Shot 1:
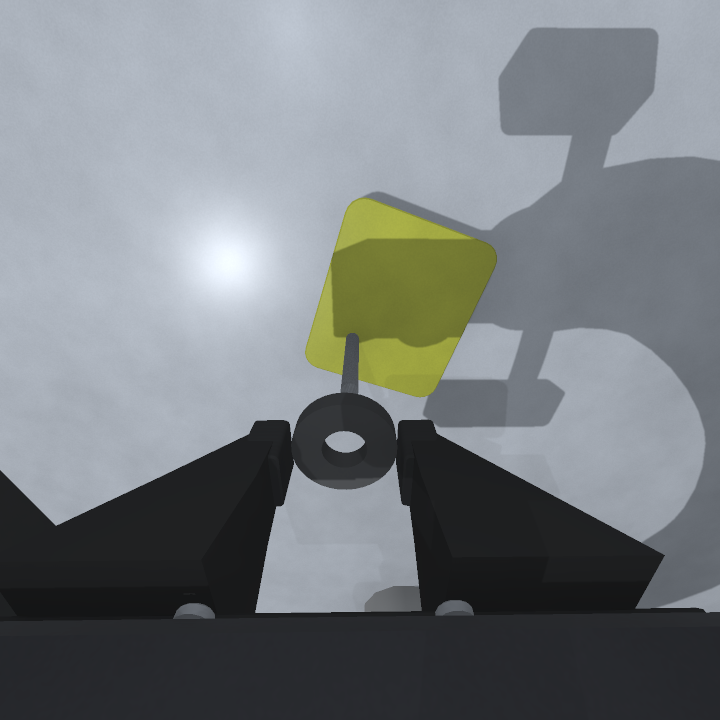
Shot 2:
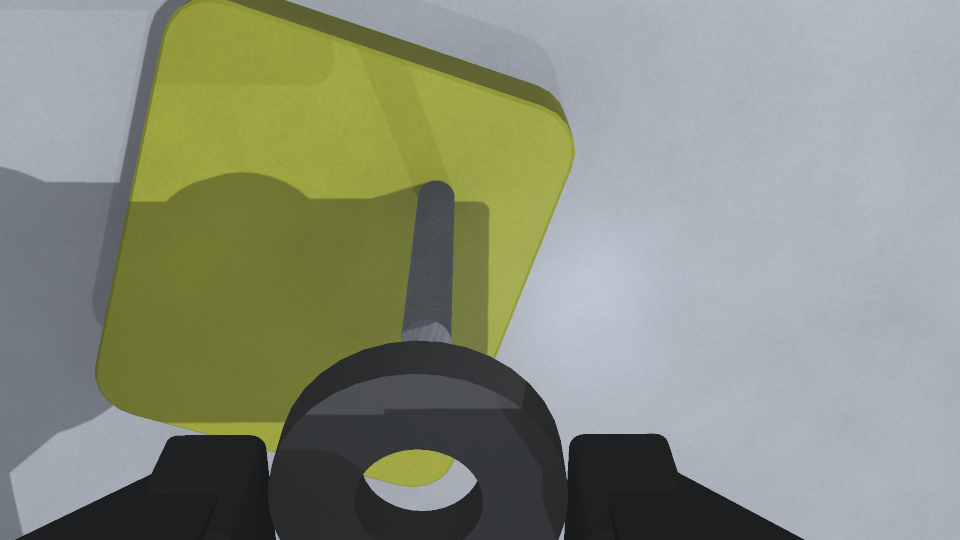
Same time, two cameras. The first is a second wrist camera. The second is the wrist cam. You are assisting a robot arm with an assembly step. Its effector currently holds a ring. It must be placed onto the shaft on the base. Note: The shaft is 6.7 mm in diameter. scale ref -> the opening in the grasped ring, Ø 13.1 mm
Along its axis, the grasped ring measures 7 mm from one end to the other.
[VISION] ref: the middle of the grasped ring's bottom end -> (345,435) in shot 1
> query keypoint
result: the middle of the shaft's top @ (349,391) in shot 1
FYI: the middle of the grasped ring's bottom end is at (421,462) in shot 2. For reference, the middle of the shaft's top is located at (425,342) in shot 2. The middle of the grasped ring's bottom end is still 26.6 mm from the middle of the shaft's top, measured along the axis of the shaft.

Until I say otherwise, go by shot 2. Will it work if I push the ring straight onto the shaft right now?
Yes. It's lined up and straight, so push it straight on.
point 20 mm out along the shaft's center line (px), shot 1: (347,422)
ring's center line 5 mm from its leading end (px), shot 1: (344,446)
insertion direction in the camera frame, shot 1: [-0.02, -0.42, 0.91]
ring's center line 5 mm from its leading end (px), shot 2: (419,491)
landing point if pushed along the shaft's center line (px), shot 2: (429,341)
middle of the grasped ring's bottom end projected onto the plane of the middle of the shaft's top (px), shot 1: (348,391)
